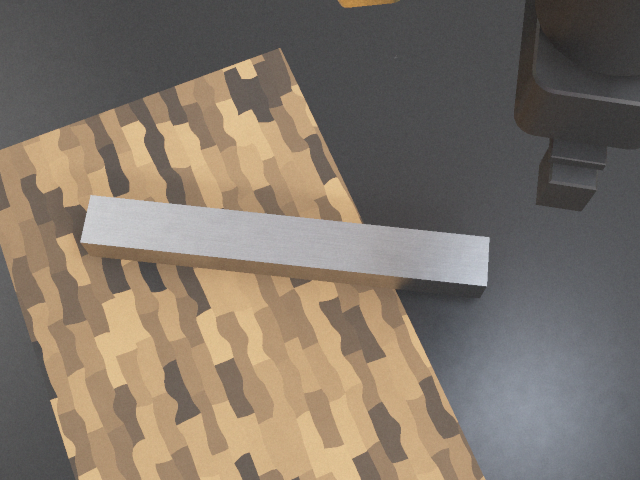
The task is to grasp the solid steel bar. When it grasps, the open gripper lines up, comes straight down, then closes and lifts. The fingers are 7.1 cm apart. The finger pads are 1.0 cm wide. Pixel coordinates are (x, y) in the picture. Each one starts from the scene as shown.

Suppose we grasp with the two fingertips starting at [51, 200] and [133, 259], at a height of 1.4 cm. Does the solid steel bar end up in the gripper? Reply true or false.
false

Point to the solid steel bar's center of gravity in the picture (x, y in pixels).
[285, 246]

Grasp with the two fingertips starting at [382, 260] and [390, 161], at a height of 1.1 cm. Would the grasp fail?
Yes.
